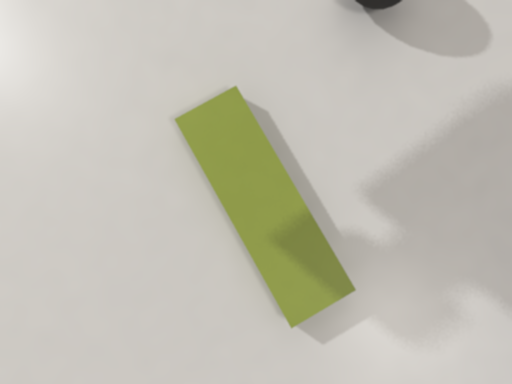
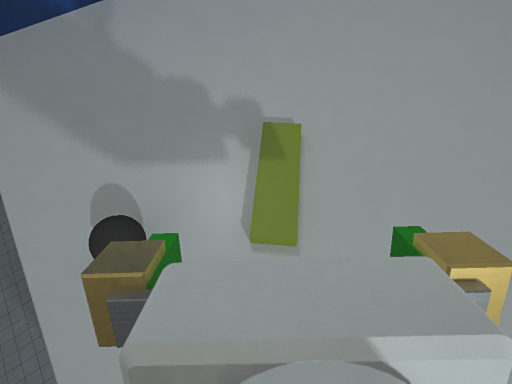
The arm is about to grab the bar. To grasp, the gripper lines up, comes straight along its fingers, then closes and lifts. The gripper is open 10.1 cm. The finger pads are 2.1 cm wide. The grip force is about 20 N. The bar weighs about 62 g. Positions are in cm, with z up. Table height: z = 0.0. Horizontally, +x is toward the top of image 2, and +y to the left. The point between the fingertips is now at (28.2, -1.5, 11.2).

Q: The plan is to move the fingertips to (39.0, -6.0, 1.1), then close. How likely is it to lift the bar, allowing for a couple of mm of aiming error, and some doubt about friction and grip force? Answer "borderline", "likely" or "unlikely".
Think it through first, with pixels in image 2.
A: Open fingertips: (269, 179) and (377, 176)
Their height above the table: 1.1 cm
Way in: a finger hits the bar at (269, 195).
Answer: unlikely

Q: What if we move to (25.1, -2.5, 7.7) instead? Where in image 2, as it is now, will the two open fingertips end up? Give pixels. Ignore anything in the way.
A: (210, 329) and (401, 325)

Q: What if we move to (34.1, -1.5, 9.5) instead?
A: (199, 172) and (360, 167)

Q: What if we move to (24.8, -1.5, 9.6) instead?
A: (180, 331) and (394, 326)

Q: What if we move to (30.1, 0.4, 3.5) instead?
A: (184, 264) and (323, 260)

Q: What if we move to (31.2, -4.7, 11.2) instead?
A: (247, 197) and (437, 191)

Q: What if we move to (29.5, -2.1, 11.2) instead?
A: (197, 227) and (397, 221)

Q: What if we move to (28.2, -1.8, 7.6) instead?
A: (201, 272) and (374, 267)

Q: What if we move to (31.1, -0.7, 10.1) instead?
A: (178, 209) and (358, 203)
